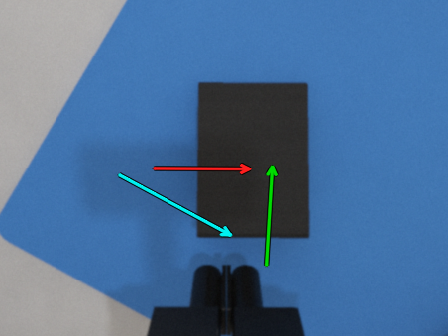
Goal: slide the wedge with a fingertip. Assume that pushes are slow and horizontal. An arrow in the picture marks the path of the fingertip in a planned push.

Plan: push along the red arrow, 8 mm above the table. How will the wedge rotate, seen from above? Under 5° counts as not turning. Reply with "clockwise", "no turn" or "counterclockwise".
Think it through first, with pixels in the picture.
The push goes from (154, 168) to (249, 168).
In the picture, it goes mostly right.
The center of mass is at (251, 171).
The push's line passes through the center of mass.
Pushing right, through the center of mass, slides it with almost no turn.
Answer: no turn
